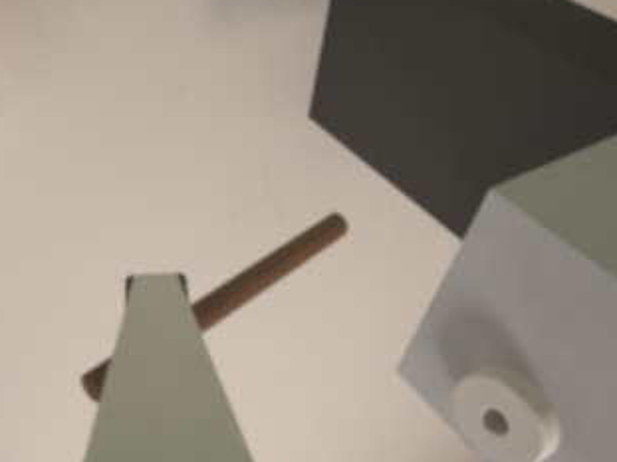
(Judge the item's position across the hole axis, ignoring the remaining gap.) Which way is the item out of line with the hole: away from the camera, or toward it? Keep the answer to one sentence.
It is out of line away from the camera.
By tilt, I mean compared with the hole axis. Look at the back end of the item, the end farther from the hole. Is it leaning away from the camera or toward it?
Toward it
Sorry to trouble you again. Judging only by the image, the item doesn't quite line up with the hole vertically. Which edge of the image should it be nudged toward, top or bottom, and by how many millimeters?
Bottom, 44.4 mm
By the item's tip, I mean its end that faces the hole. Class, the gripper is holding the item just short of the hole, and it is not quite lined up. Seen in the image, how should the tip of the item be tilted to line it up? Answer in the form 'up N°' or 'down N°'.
down 11.1°
